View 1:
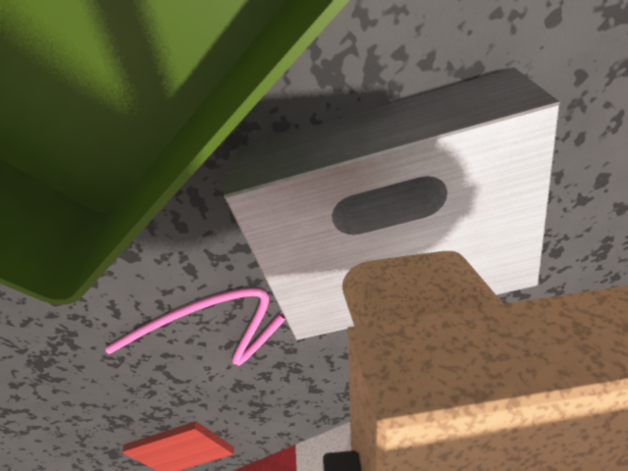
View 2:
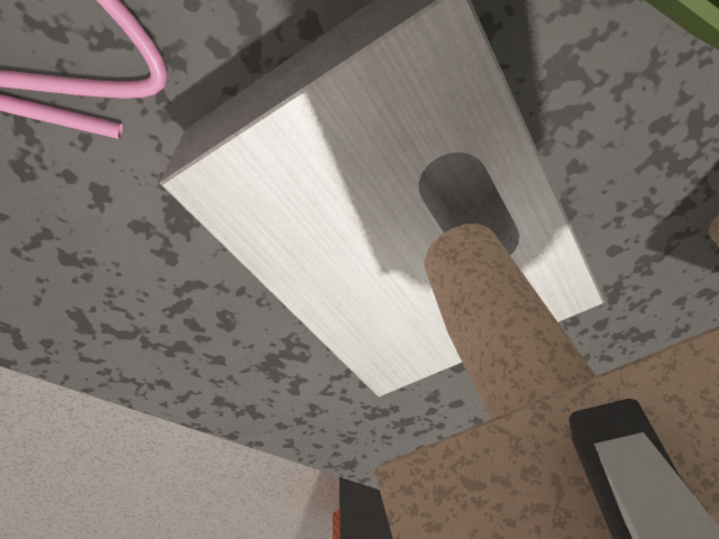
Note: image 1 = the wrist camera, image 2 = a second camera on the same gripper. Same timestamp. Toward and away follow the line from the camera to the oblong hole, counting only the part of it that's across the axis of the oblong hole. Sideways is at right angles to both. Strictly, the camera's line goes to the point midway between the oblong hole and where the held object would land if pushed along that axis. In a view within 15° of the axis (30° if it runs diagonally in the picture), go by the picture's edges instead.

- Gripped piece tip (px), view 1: (405, 278)
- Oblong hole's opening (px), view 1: (388, 206)
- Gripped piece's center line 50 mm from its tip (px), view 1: (485, 416)
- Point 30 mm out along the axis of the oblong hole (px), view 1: (410, 265)
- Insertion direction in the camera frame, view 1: [-0.07, -0.64, 0.76]
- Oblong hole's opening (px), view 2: (471, 214)
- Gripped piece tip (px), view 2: (470, 289)
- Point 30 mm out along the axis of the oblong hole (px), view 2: (497, 286)
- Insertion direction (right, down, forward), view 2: [-0.05, -0.64, 0.77]
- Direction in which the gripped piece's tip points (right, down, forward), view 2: [-0.24, -0.63, 0.74]
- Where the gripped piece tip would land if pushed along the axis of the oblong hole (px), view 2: (449, 218)
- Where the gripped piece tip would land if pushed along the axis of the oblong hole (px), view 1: (385, 220)

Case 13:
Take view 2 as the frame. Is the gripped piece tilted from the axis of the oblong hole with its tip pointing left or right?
Left

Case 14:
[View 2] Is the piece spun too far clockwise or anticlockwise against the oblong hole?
clockwise

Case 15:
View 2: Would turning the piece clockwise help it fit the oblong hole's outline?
No.

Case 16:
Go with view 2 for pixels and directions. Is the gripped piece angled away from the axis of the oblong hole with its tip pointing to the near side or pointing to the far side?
Near side

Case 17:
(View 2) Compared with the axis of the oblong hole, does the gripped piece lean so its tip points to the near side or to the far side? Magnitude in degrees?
Near side, 4.9°

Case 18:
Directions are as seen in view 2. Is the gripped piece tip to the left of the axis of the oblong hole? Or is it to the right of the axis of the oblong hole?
Left
